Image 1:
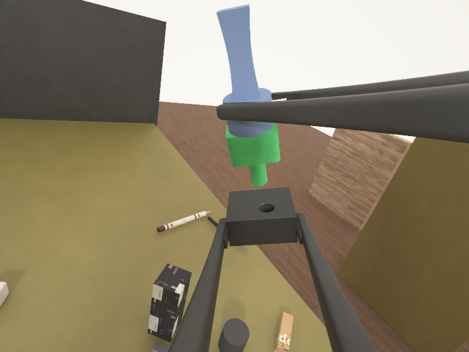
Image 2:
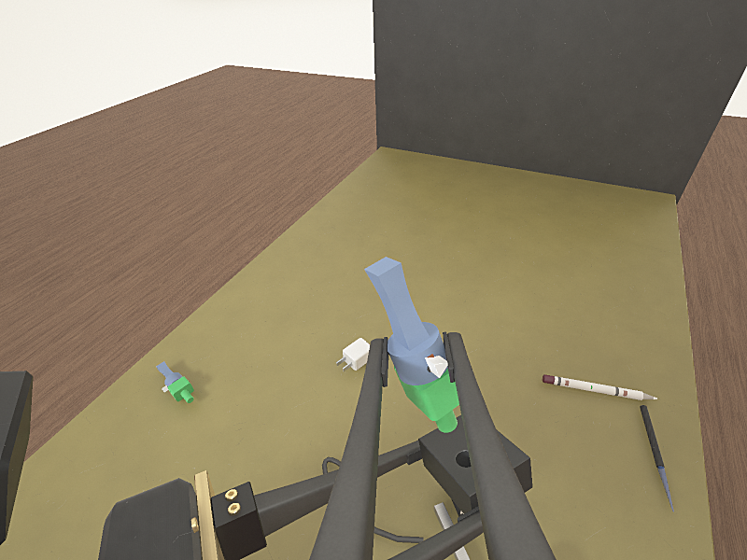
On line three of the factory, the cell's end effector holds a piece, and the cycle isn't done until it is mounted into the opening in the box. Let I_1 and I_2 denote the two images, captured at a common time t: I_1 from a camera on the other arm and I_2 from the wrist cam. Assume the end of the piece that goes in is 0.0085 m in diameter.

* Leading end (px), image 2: [447, 424]
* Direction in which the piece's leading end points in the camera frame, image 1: [0.17, 0.79, 0.59]
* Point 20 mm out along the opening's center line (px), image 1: [264, 176]
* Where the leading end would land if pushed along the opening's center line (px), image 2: [453, 459]
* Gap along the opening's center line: 19.9 mm
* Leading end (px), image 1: [259, 181]
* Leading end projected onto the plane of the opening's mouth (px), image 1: [262, 212]
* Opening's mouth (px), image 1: [266, 207]
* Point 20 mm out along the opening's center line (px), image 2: [460, 423]
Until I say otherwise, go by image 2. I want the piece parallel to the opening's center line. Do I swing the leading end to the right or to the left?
Left
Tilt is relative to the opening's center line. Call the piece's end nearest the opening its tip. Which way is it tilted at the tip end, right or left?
right
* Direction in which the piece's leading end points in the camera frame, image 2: [0.36, 0.84, 0.40]
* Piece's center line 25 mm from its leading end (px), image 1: [253, 140]
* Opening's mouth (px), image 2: [466, 458]
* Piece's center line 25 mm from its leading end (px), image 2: [429, 380]
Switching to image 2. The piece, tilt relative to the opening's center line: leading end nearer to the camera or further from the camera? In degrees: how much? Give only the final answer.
3° further
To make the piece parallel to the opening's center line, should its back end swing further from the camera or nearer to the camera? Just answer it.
Further
